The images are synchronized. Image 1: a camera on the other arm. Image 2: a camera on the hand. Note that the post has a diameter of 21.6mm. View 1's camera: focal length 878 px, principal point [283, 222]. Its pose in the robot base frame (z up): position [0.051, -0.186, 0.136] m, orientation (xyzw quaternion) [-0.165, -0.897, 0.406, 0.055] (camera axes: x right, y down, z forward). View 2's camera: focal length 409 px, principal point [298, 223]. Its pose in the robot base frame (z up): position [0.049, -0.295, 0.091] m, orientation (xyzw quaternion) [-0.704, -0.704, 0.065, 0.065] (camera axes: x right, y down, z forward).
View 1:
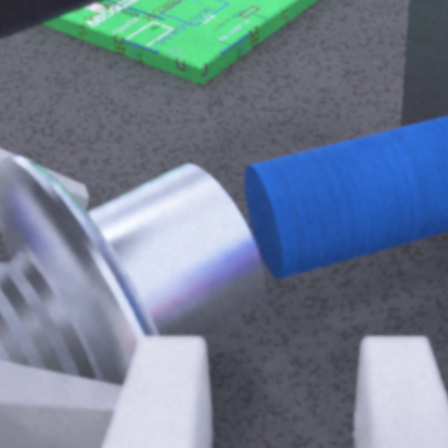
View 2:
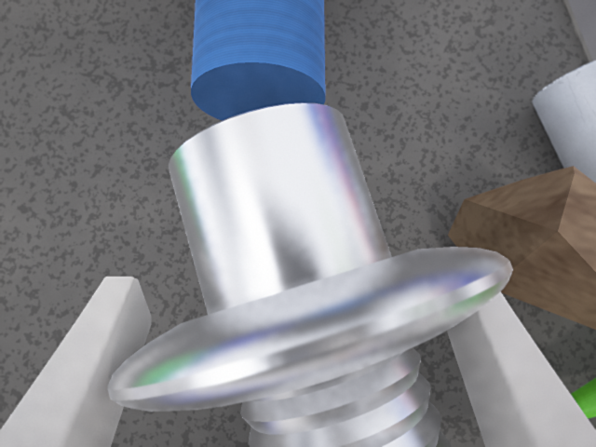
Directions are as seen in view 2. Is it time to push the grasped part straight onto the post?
Not yet. Swing the grasped part's rear end 17 degrees to the left, pivoting on its leading end. Then push it straight on.

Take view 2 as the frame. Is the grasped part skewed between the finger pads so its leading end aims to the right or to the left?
Left
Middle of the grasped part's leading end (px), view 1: [219, 234]
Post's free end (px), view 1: [262, 222]
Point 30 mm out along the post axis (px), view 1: [101, 265]
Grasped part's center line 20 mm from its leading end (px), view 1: [123, 287]
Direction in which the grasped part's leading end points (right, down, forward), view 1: [0.79, -0.44, 0.41]
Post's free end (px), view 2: [259, 100]
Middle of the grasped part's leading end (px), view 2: [258, 148]
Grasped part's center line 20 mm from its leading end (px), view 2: [295, 269]
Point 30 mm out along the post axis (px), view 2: [255, 286]
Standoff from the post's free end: 8.3 mm
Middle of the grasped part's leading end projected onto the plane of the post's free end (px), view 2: [259, 100]
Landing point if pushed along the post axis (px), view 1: [263, 223]

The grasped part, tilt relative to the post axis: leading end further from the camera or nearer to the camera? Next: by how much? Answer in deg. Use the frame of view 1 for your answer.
12 degrees further
